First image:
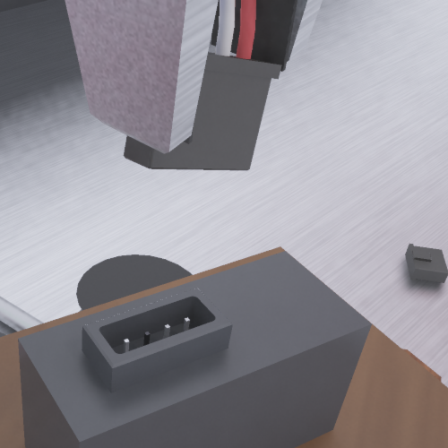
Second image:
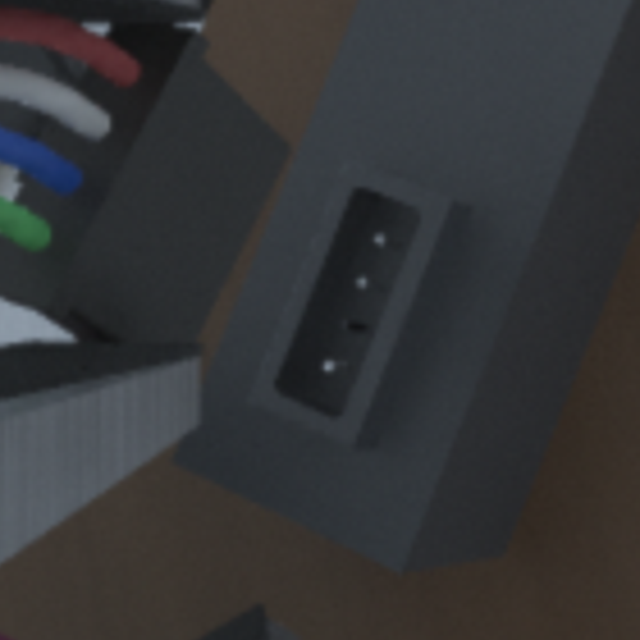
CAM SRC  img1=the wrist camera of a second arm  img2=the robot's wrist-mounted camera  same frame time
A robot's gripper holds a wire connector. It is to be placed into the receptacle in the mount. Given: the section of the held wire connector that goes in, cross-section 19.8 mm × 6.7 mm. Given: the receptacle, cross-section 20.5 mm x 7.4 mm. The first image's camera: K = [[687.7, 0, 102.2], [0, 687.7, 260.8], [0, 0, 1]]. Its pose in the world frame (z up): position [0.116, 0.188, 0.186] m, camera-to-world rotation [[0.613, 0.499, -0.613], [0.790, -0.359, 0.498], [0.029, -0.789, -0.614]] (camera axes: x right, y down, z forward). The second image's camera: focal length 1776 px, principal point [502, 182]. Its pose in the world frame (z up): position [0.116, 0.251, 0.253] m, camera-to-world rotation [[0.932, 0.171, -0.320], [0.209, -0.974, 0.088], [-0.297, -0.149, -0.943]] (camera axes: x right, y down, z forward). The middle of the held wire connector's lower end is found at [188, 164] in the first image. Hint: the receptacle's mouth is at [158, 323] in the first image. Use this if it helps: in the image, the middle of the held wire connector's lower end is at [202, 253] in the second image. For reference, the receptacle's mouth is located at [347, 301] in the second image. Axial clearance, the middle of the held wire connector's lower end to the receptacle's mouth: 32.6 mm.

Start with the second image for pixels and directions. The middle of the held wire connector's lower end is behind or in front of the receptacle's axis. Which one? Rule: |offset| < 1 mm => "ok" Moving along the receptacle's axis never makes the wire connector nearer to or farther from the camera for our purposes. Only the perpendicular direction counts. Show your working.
The second image: leading end at [202, 253], receptacle at [347, 301]
The first image: leading end at [188, 164], receptacle at [158, 323]
Let g be the gap along the axis, d the offset away from the second image's camera, and s the offset downward in the second image
s ≈ -1.1 mm
In the second image it looks 11.2 mm out along the axis: 0.39 g + 0.92 d + 0.01 s = 11.2
In the first image it looks 23.7 mm out along the axis: 0.74 g + 0.48 d - 0.47 s = 23.7
Solving: g = 32.3 mm, d = -1.5 mm
Answer: in front
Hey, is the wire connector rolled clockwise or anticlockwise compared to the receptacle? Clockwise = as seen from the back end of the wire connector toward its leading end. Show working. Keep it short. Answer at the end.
Across its leading end, its midline runs from [141, 374] to [261, 138]
Matched to the receptacle, that would run from [133, 371] to [269, 141]
So it's rolled about 5° anticlockwise
Answer: anticlockwise
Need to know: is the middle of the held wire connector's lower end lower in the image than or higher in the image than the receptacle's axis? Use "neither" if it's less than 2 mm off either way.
neither
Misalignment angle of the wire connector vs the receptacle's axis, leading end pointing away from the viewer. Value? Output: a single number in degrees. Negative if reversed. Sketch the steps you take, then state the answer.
Leading end at [202, 253]
10 mm back along its center line: [130, 193]
If it were straight, that would be at [136, 237]
The difference has a component of 21.0 px away from the viewer
At about 12.82 px/mm, that's 21.0 / 12.82 = 1.6 mm
Its back end leans asin(1.6 / 10) = 9° that way, so its leading end points toward the viewer
Answer: -9
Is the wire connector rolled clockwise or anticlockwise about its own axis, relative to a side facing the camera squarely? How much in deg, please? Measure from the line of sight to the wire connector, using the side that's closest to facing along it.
anticlockwise, 18°
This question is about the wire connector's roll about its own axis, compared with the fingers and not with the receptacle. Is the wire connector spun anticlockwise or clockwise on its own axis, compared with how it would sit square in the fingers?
clockwise
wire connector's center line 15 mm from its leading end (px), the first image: [210, 59]
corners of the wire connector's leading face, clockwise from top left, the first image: [121, 157], [221, 159], [251, 171], [149, 169]
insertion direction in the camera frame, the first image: [-0.03, 0.79, 0.61]
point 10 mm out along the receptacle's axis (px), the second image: [303, 291]
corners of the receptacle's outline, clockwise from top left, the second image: [355, 183], [424, 211], [339, 421], [271, 390]
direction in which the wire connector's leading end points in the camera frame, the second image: [0.37, 0.45, 0.81]
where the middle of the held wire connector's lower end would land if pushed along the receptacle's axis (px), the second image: [366, 293]
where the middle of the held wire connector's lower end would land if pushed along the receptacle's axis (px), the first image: [168, 326]
